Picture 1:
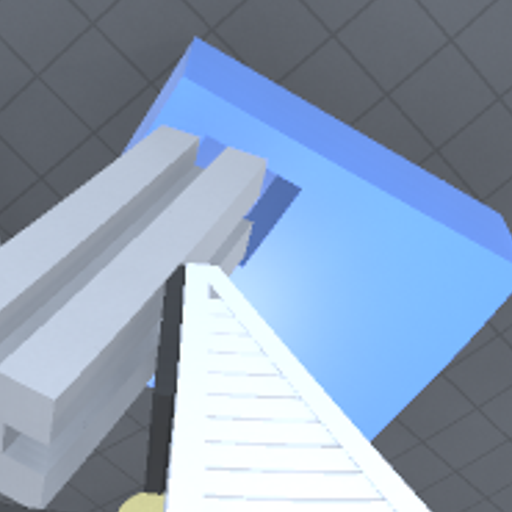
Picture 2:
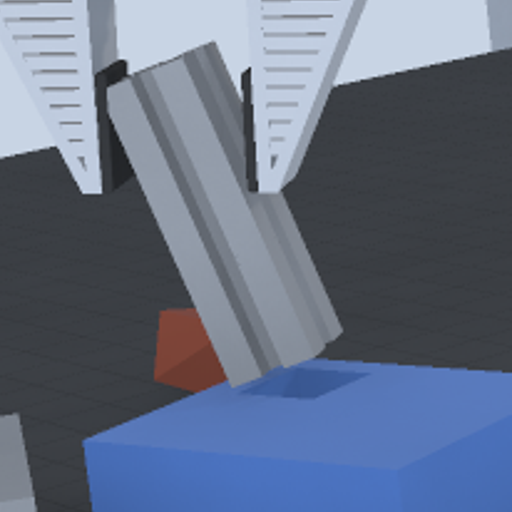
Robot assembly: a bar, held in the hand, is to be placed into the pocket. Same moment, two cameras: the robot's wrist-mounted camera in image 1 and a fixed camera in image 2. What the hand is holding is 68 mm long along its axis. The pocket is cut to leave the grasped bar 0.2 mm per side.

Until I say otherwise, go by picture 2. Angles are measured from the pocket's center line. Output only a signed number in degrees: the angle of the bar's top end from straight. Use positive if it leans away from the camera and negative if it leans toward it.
5
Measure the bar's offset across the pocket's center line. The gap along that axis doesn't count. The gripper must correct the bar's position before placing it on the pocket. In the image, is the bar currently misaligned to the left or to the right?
To the left
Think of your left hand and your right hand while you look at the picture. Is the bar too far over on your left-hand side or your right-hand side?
It's too far over on the left-hand side.
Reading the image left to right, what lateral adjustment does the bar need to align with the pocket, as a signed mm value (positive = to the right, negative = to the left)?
+3 mm
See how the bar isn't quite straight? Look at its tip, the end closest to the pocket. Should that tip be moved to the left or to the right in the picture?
Left
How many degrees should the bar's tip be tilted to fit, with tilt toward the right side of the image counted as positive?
-17°
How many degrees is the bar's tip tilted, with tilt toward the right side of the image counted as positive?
17°
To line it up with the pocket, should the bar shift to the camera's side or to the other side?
the camera's side
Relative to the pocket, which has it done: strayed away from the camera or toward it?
away
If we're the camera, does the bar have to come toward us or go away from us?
toward us
